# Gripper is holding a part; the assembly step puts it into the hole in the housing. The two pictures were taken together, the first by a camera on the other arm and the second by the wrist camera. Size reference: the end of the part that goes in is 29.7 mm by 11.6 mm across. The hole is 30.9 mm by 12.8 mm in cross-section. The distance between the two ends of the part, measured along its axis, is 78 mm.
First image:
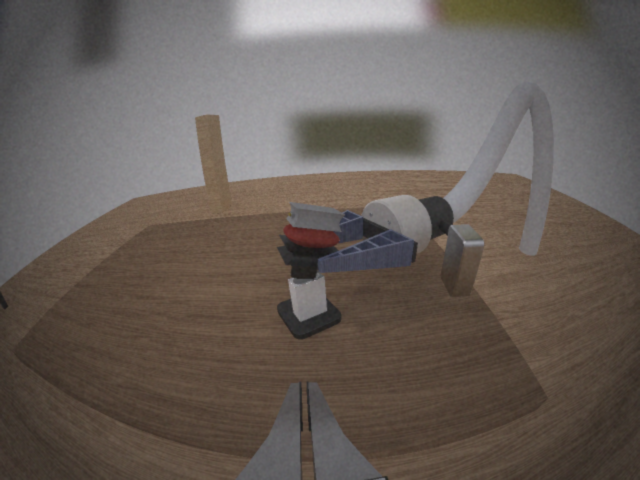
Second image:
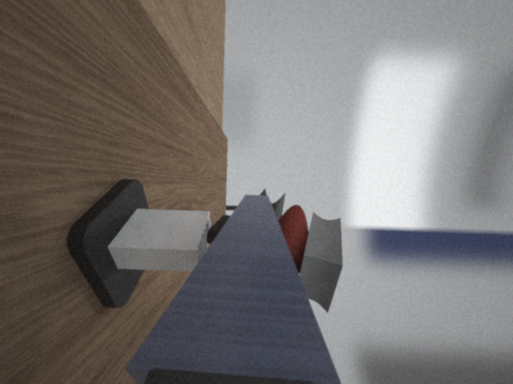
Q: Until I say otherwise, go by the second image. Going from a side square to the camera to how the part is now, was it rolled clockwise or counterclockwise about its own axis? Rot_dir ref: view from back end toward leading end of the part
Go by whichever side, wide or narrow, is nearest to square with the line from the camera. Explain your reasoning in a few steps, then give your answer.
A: Across its leading end, its midline runs from [216, 234] to [217, 221]
Square to the camera, that would run from [214, 235] to [219, 220]
So it's rolled about 35° counterclockwise
Answer: counterclockwise

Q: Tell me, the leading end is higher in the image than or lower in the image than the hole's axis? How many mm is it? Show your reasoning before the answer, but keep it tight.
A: Leading end at [216, 228], hole at [205, 239]
Gap along the axis ≈ 7.0 mm
Pushed straight in, it lands at [206, 227]
Its miss has a component of 11.9 px up in the image
Scale that way ≈ 1.49 px/mm
Offset = 11.9 / 1.49 = 8.0 mm
Answer: 8.0 mm higher

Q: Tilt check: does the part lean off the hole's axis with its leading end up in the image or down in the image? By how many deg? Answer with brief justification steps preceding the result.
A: Leading end at [216, 228]
50 mm back along its center line: [288, 247]
If it were straight, that would be at [290, 230]
The difference has a component of 16.4 px down in the image
At about 1.55 px/mm, that's 16.4 / 1.55 = 10.6 mm
Its back end leans asin(10.6 / 50) = 12° that way, so its leading end points up in the image
Answer: 12° up

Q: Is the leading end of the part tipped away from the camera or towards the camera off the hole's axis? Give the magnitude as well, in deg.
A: 13° away

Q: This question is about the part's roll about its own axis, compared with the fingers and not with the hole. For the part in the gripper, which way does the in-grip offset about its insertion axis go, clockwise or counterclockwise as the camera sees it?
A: clockwise

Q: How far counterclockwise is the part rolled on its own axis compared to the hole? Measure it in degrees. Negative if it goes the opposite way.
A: -10
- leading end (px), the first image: [303, 276]
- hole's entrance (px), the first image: [306, 278]
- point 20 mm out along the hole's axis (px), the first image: [304, 263]
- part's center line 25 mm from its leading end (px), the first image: [307, 256]
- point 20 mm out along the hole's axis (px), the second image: [235, 240]
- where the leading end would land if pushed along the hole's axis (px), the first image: [303, 281]

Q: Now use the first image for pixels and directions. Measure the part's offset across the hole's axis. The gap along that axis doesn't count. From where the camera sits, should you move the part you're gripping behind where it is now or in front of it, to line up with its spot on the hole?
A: Behind
